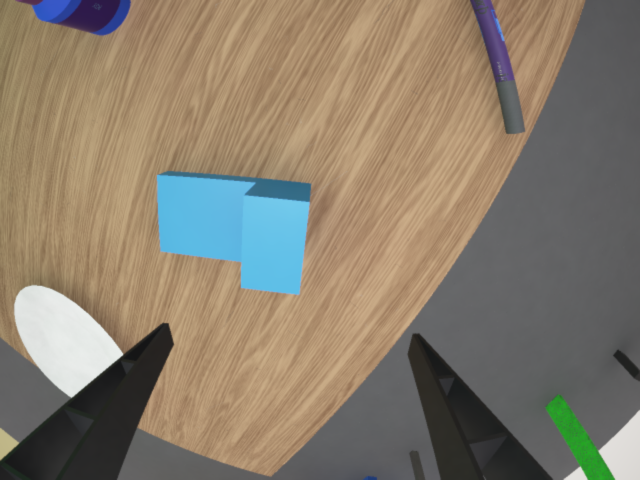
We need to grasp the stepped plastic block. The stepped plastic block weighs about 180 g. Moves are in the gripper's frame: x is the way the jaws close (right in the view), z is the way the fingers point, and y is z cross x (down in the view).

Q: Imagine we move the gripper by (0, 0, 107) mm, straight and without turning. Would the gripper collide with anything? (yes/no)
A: yes
